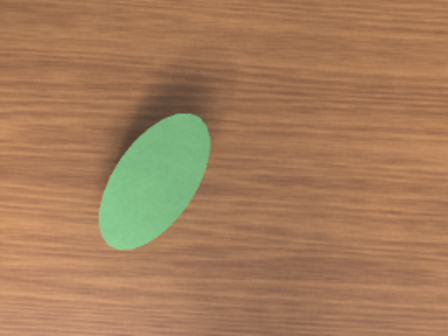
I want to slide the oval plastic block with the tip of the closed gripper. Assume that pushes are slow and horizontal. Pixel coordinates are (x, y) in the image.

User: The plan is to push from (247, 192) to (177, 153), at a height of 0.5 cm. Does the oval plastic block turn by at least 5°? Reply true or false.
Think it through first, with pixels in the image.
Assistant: In the image, it goes mostly left.
The center of mass is at (153, 182).
The push's line passes above the center of mass.
Pushing left, above the center of mass, turns it counterclockwise.
Answer: true
